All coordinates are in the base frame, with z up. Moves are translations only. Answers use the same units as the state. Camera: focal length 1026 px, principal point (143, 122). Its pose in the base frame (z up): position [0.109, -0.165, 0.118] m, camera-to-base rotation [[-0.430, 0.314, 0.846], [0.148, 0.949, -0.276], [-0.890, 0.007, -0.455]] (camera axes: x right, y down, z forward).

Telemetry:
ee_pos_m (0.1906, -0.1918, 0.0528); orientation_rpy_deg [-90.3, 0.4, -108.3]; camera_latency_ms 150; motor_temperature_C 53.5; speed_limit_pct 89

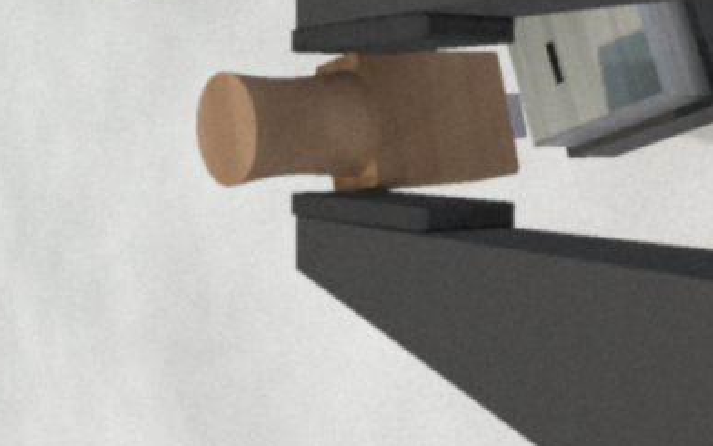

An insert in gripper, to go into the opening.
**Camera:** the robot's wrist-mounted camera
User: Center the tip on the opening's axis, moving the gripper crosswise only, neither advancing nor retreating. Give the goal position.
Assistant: (0.1930, -0.1994, 0.0528)

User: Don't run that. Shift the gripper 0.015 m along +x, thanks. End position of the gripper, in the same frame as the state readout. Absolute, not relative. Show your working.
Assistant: Now at (0.1906, -0.1918, 0.0528)
Move by (0.0150, 0.0000, 0.0000)
x: 0.1906 + 0.0150 = 0.2056
y: -0.1918 + 0.0000 = -0.1918
z: 0.0528 + 0.0000 = 0.0528
Answer: (0.2056, -0.1918, 0.0528)
